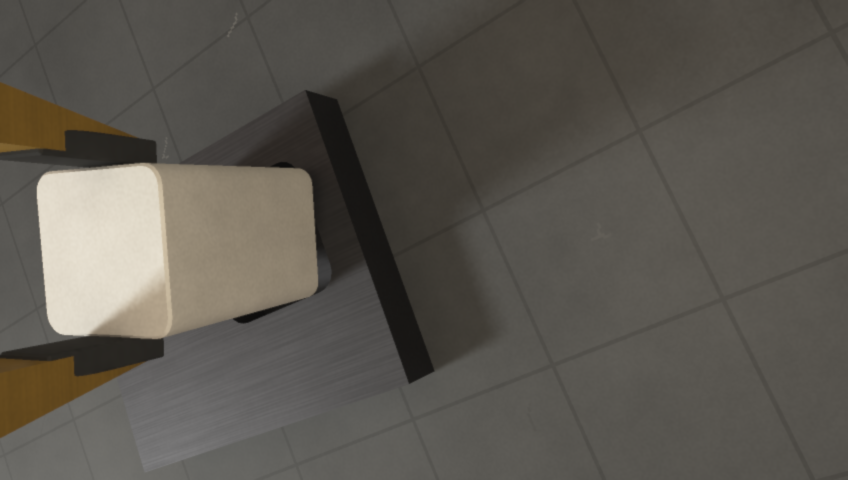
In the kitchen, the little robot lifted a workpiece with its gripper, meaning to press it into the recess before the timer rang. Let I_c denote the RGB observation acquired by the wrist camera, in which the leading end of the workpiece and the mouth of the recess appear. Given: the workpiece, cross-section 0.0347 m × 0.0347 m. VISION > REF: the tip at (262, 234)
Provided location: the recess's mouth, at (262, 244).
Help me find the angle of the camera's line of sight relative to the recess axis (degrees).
38
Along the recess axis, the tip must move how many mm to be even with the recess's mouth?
1.3 mm
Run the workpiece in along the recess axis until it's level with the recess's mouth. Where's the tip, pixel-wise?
(265, 234)
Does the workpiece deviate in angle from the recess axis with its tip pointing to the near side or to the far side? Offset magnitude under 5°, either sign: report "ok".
ok
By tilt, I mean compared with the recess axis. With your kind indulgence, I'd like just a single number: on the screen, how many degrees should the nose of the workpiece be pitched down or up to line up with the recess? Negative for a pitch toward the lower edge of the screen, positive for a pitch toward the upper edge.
-3°
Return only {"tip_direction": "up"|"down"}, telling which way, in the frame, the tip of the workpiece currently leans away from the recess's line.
{"tip_direction": "up"}
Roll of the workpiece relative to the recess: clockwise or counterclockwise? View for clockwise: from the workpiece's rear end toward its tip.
Clockwise
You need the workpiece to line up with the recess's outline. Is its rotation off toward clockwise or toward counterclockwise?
It's off toward clockwise.
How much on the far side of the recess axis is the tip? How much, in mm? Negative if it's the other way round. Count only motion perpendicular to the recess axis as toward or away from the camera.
-1.4
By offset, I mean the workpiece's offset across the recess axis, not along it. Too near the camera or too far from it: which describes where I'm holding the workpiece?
Too near the camera.
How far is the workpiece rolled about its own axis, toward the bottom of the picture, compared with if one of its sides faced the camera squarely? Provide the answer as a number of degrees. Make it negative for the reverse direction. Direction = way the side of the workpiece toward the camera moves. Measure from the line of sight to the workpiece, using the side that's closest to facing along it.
4
